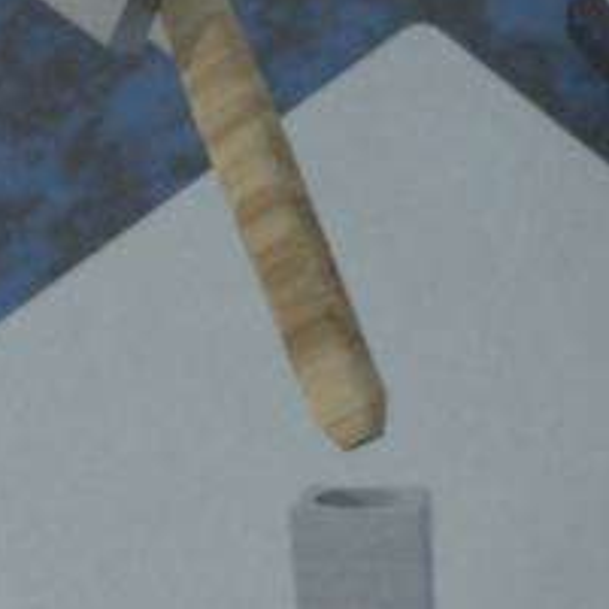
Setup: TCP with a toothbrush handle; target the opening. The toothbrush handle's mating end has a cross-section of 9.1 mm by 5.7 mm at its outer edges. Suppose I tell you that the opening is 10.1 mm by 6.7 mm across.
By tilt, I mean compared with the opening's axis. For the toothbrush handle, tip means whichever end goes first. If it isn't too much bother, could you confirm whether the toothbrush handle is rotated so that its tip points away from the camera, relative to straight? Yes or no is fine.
No
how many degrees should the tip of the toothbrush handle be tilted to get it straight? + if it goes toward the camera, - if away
-22.2°
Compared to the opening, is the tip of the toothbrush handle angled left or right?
Right.
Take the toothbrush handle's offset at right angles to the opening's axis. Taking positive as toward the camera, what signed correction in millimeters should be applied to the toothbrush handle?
+12.1 mm
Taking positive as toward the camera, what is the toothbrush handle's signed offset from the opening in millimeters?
-12.1 mm
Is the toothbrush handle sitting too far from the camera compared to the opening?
Yes
